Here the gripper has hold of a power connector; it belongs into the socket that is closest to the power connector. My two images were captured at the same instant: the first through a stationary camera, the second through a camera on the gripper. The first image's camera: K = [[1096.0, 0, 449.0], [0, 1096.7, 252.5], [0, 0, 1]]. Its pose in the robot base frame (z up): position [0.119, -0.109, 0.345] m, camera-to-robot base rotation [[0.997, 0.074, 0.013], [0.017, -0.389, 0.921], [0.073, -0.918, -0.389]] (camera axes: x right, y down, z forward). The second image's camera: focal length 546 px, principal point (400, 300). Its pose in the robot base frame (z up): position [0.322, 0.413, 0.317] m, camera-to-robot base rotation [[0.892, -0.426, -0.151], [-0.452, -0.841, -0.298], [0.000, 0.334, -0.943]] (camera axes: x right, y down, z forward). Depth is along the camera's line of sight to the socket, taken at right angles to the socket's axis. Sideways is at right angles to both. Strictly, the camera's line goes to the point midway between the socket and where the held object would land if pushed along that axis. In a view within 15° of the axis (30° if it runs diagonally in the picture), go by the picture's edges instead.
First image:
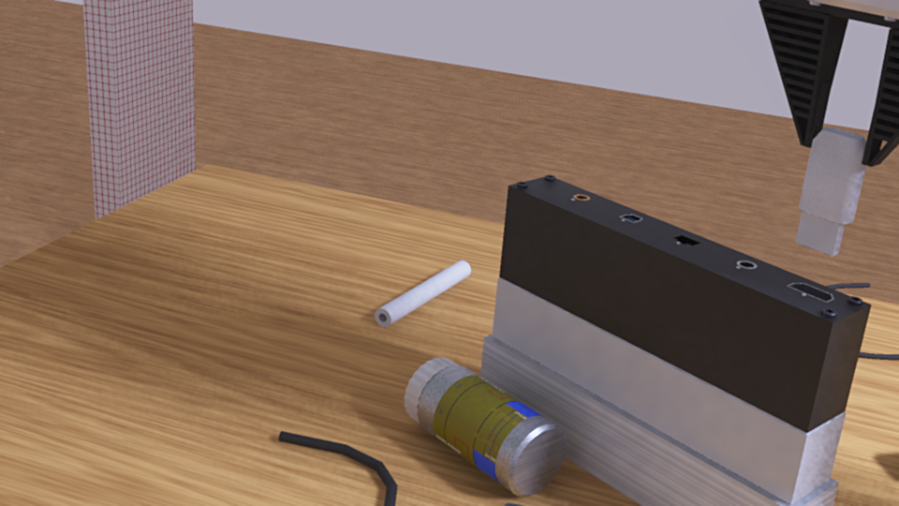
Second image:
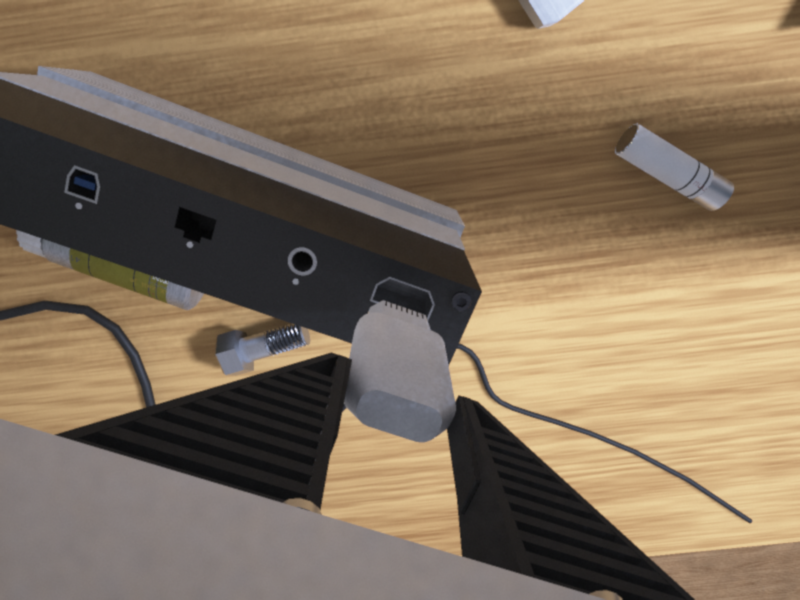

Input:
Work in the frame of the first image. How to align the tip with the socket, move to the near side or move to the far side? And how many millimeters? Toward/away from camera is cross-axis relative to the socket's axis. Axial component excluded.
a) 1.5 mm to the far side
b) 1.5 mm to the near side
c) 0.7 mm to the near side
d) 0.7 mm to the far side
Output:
c
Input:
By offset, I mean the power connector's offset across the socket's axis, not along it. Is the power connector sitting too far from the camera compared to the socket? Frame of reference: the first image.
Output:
Yes
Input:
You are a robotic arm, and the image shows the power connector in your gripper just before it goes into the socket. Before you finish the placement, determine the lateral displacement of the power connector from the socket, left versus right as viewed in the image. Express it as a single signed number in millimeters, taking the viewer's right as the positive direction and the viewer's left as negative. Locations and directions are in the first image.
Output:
-1.6 mm
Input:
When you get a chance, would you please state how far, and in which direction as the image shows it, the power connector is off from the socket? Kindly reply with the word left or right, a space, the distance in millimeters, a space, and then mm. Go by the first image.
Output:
left 1.6 mm
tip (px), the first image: (818, 247)
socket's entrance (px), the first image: (812, 291)
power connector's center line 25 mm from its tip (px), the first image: (829, 196)
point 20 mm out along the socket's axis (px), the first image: (821, 252)
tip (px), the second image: (399, 319)
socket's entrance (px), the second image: (404, 297)
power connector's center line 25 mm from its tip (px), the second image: (399, 355)
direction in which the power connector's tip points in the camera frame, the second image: [0.00, -0.33, 0.94]
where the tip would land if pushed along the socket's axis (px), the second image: (399, 296)
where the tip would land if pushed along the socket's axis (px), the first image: (808, 290)
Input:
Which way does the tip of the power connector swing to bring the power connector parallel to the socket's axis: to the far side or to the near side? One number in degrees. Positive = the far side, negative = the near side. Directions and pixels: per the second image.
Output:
0
